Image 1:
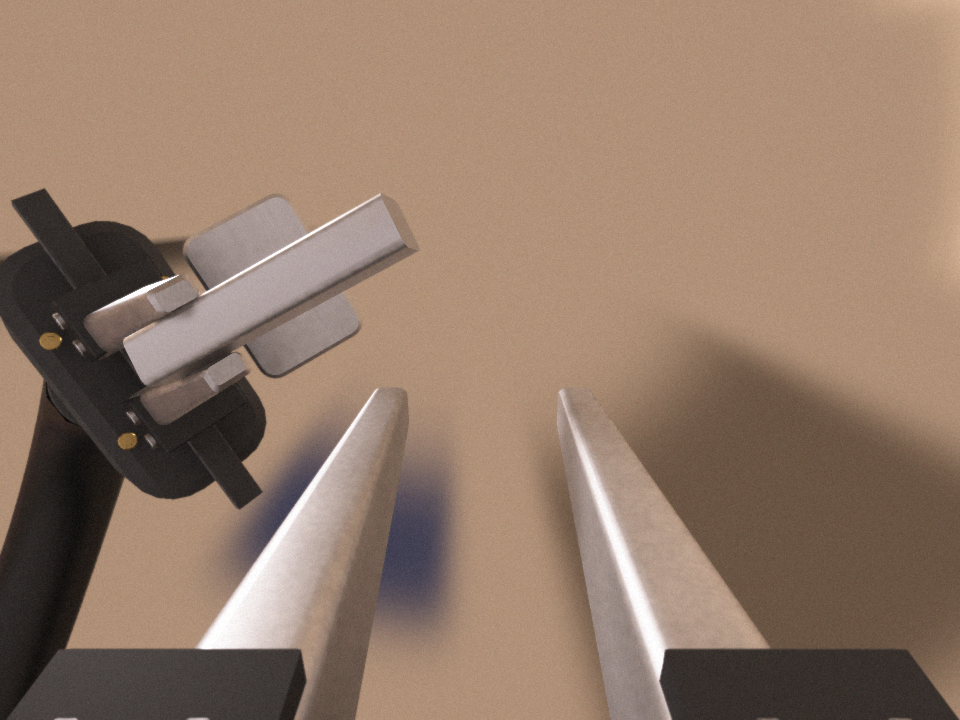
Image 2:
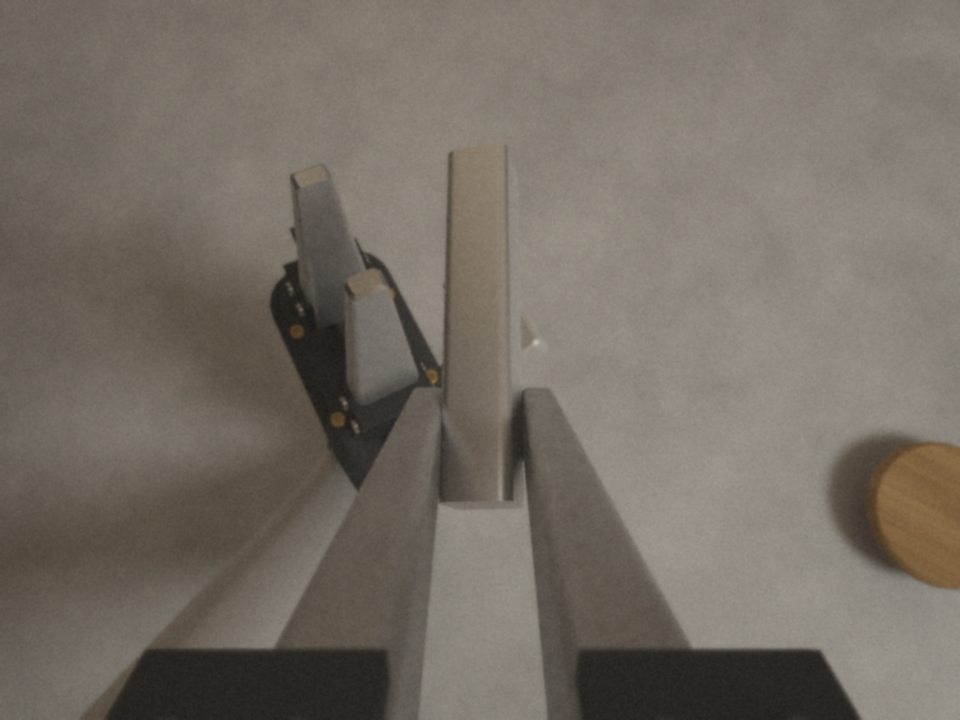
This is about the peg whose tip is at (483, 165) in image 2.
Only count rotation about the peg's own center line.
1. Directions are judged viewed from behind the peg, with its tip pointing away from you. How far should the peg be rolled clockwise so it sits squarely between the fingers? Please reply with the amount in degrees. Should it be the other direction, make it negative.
+15
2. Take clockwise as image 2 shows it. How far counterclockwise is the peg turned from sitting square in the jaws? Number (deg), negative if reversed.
+15
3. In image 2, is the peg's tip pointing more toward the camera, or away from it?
away
